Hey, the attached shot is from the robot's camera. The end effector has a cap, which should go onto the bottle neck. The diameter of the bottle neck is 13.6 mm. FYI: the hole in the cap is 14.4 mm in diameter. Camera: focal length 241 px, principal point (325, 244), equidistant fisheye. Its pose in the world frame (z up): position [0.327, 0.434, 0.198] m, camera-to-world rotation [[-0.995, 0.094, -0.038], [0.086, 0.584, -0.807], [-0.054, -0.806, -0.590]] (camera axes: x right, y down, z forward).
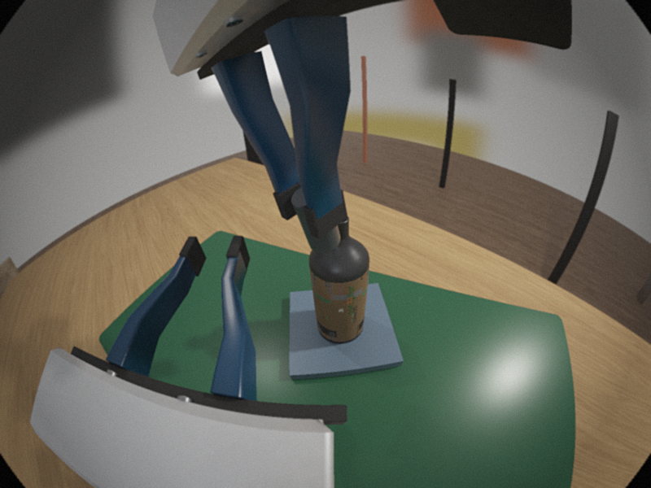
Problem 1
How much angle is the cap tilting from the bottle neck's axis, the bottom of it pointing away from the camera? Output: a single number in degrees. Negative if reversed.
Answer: 14

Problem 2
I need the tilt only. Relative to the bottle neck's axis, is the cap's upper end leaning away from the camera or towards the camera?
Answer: towards

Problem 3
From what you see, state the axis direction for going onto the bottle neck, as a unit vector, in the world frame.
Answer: [0.00, 0.00, -1.00]

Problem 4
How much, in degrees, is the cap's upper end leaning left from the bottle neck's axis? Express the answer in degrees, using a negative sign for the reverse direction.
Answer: 9

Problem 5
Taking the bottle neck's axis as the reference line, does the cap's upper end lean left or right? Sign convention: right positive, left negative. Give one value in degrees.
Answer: -9

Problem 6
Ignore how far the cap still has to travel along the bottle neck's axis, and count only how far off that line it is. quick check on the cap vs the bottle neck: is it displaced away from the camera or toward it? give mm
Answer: toward the camera, 26.9 mm

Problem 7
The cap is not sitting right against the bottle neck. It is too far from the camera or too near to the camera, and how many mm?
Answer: Too near to the camera, by 26.9 mm.

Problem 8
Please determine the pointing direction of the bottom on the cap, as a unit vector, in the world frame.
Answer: [-0.17, -0.22, -0.96]

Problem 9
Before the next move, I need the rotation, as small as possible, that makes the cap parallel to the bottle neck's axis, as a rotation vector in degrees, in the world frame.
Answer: [13, -10, 0]

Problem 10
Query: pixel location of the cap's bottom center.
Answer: (324, 240)

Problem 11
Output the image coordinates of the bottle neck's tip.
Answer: (338, 218)

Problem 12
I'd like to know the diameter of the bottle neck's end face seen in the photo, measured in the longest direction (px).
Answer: 22

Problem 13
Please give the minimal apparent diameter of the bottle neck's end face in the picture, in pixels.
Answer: 11

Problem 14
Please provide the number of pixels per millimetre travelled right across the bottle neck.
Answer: 1.6

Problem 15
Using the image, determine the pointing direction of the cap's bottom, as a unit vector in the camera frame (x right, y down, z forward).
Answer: [0.20, 0.63, 0.75]

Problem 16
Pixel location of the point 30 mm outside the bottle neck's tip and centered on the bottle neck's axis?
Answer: (336, 172)

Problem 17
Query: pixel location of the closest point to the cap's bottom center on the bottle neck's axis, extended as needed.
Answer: (338, 214)

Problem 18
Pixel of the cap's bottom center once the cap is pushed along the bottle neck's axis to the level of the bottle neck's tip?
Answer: (324, 244)

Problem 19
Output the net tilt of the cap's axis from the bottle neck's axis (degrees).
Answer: 16
